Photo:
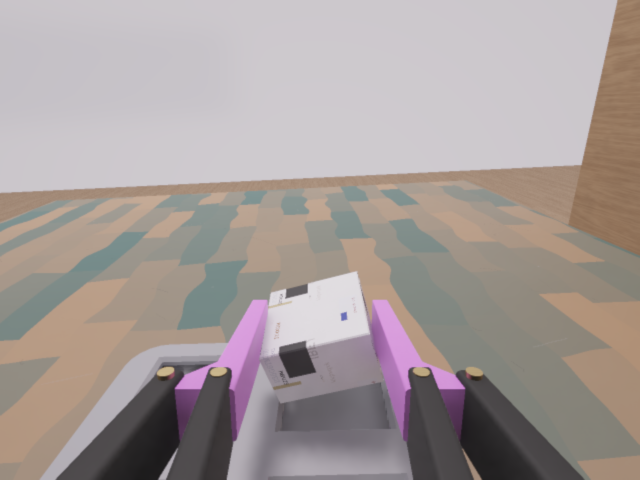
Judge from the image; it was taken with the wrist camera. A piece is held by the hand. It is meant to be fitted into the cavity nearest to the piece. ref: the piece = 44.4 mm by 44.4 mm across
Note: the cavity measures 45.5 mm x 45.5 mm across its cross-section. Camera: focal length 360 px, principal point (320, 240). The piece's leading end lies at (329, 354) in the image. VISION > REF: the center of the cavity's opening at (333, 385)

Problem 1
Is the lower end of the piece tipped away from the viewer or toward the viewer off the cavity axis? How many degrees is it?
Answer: 7 degrees away
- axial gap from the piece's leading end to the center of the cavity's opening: 14.0 mm
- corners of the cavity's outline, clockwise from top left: (289, 355), (375, 353), (390, 425), (280, 427)
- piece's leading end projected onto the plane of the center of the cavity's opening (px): (330, 378)
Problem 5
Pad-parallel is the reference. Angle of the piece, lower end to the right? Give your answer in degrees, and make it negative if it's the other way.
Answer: 16
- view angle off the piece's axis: 47 degrees
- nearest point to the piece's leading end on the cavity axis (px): (332, 361)
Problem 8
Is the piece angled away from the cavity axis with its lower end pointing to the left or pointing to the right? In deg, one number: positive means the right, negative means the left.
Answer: 14
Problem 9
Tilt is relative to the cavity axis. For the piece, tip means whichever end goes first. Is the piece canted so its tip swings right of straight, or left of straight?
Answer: Right
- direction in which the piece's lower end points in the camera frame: [0.28, 0.86, 0.44]
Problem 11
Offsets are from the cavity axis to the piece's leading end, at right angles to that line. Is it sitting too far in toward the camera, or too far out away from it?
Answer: Too far out away from it
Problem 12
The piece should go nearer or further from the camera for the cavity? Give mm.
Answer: Nearer, 5.2 mm.
